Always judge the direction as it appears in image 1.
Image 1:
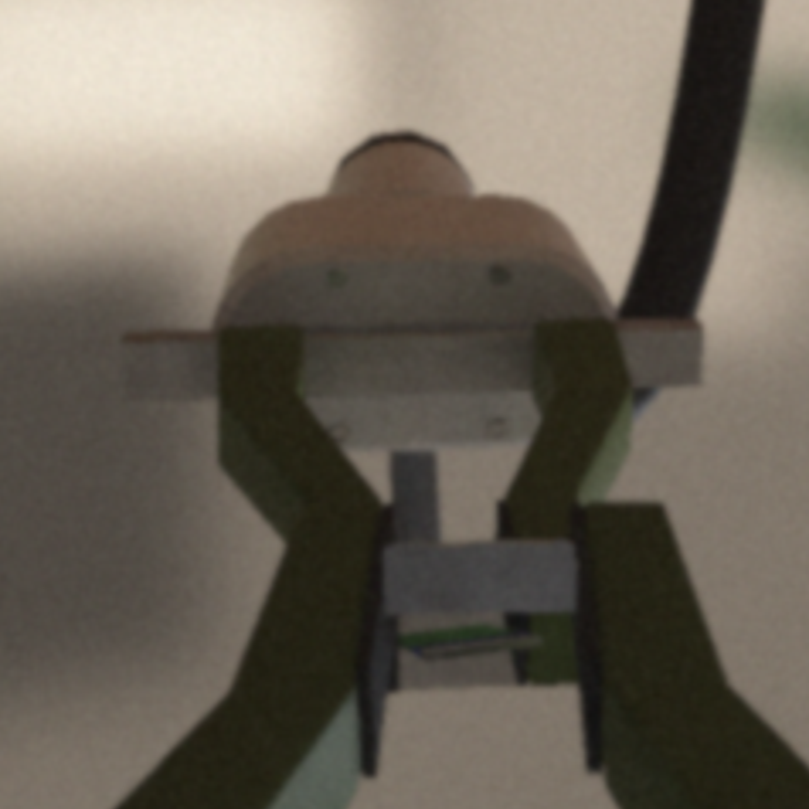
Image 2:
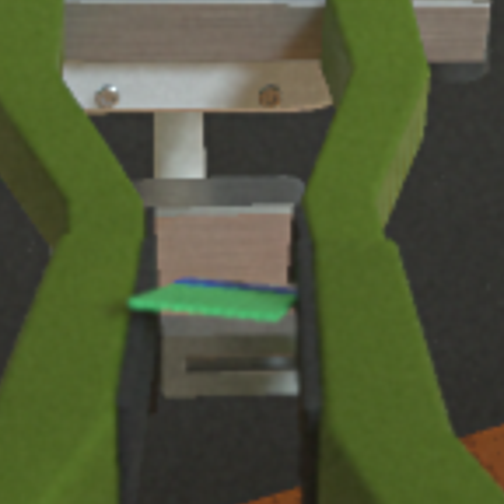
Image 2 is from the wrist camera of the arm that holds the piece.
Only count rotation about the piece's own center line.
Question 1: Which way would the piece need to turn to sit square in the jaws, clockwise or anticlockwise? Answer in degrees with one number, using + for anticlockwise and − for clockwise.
-4
